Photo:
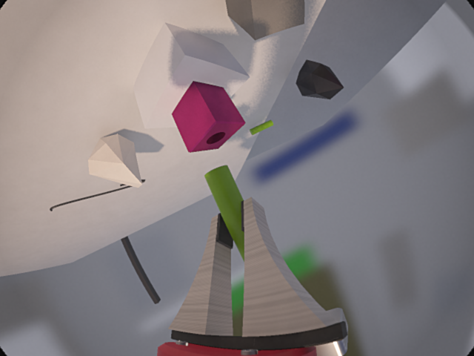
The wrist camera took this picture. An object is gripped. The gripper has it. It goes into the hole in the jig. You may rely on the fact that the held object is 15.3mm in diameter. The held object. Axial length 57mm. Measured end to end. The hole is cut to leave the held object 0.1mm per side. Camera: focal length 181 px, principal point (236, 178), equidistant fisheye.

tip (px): (216, 171)
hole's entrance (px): (215, 138)
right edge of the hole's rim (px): (225, 133)
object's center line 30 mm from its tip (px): (237, 217)
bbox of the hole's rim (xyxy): [206, 131, 225, 144]
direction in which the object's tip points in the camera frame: [-0.42, -0.90, 0.12]
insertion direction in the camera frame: [-0.46, -0.87, 0.15]
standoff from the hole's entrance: 26.5 mm
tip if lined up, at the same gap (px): (232, 169)
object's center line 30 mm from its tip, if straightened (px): (239, 216)
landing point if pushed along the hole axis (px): (197, 134)

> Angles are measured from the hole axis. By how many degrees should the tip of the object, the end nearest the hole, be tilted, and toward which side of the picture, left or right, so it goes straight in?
3° to the left

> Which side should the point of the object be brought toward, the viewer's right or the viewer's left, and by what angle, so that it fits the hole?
The viewer's left, 3°

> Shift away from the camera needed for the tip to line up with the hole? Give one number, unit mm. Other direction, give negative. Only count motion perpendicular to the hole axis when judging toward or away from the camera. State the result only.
+19.0

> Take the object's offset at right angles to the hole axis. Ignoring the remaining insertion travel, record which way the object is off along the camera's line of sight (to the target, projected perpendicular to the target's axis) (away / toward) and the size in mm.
Toward, 19.0 mm

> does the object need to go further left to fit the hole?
no

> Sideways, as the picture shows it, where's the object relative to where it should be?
Too far left
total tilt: 3 degrees
